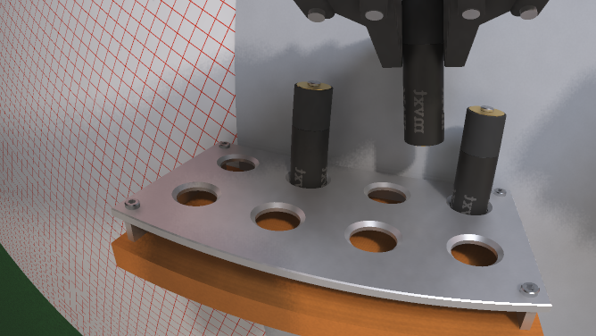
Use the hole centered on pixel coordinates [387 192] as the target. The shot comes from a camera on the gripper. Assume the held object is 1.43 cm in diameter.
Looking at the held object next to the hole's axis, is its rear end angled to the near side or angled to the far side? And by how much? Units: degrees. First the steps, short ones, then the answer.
If it were straight, the held object would be seen about 72° from end-on
It's seen about 73° from end-on
Its rear end leans 73 - 72 = 1° to the far side, so its tip points to the near side
Final answer: far side, 1°
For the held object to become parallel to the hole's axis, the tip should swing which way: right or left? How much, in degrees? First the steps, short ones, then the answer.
Tip at x=424, y=140
30 mm back along its center line: x=423, y=57
If it were straight, that would be at x=436, y=58
The difference has a component of 12.9 px left
At about 2.9 px/mm, that's 12.9 / 2.9 = 4.4 mm
Its rear end leans asin(4.4 / 30) = 8° that way, so its tip points right
Final answer: left, 8°
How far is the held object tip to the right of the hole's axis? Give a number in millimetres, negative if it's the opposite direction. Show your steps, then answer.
Tip at x=424, y=140, hole at x=387, y=192
Gap along the axis ≈ 22.7 mm
Pushed straight in, it lands at x=416, y=196
Its miss has a component of 29.1 px right
Scale that way ≈ 2.65 px/mm
Offset = 29.1 / 2.65 = 11.0 mm
Final answer: 11.0
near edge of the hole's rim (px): x=385, y=201
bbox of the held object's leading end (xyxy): [404, 135, 444, 146]
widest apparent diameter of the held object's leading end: 40 px
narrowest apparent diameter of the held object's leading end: 12 px
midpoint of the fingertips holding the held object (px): x=422, y=38
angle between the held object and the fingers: 58°
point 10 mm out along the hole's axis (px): x=390, y=168
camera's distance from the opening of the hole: 15.0 cm
